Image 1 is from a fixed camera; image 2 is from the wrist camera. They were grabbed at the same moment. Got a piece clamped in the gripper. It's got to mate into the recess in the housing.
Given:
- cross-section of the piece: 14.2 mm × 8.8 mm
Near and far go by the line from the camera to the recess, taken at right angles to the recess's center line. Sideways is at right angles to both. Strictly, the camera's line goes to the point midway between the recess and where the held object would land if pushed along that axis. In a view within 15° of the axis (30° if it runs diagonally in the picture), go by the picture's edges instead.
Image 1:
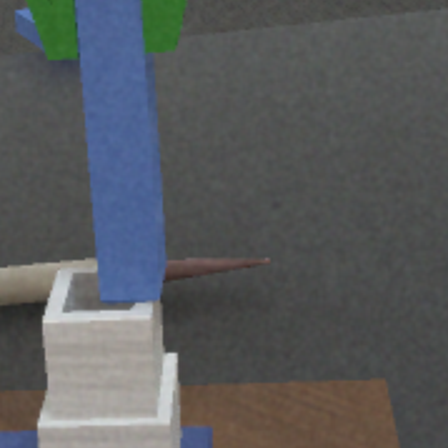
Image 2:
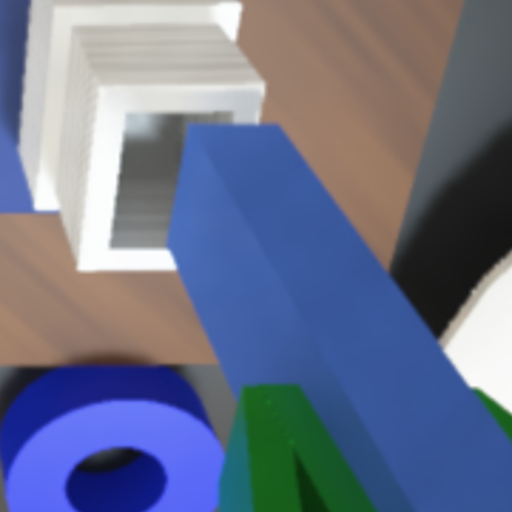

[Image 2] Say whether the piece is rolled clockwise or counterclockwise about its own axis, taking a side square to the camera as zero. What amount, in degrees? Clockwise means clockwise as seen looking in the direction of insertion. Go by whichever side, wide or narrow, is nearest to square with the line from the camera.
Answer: clockwise, 34.6 deg
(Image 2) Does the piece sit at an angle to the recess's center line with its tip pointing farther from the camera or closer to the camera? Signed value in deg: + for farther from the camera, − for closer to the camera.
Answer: 0.7
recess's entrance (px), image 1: (102, 290)
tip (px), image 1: (134, 287)
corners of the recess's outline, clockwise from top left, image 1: (72, 273), (140, 269), (133, 309), (61, 312)
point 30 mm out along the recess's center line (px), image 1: (87, 97)
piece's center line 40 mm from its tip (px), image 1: (115, 22)
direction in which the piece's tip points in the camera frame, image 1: [0.13, 0.89, 0.43]
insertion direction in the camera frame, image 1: [0.12, 0.89, 0.44]
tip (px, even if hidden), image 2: (218, 182)
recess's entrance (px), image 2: (168, 183)
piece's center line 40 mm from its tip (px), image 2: (367, 442)
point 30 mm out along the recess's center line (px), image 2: (258, 363)
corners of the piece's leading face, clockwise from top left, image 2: (193, 127), (265, 128), (242, 235), (173, 234)
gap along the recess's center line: 0.2 mm
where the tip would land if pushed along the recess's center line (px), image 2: (217, 181)
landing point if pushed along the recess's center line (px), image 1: (134, 288)
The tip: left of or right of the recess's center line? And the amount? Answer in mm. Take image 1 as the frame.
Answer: right, 5.0 mm
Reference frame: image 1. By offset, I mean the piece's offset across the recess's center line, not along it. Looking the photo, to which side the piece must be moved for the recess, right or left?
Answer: Left
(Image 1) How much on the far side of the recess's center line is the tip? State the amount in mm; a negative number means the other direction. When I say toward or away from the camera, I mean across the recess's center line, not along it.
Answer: -0.4
